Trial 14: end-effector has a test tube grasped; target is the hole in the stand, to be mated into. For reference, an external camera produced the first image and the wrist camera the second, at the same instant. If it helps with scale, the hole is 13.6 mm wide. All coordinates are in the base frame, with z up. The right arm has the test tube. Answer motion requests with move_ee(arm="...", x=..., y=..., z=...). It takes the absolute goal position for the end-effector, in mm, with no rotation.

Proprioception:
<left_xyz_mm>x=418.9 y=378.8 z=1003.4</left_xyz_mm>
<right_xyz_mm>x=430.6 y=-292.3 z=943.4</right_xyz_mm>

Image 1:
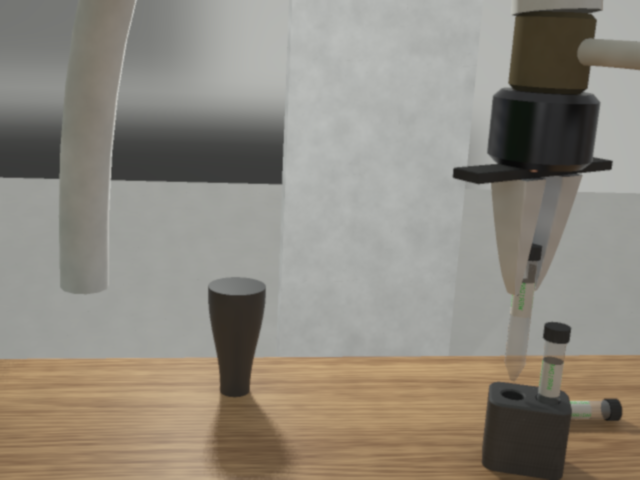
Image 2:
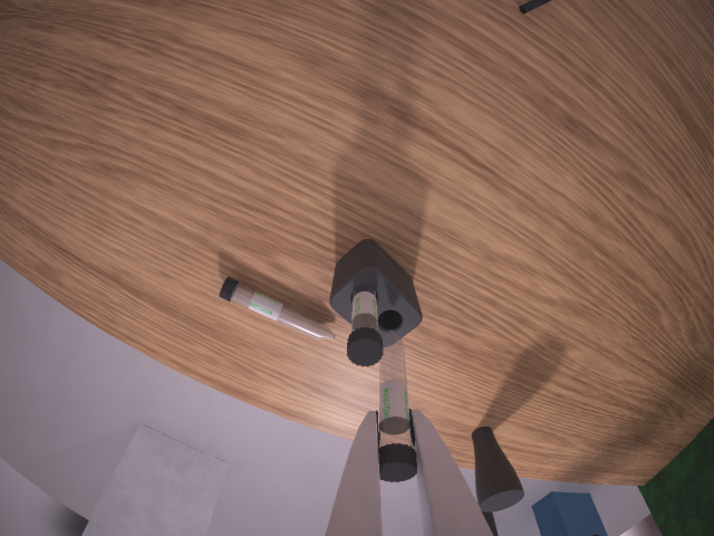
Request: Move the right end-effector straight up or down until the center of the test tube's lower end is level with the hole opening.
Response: move_ee(arm="right", x=430.6, y=-292.3, z=934.6)
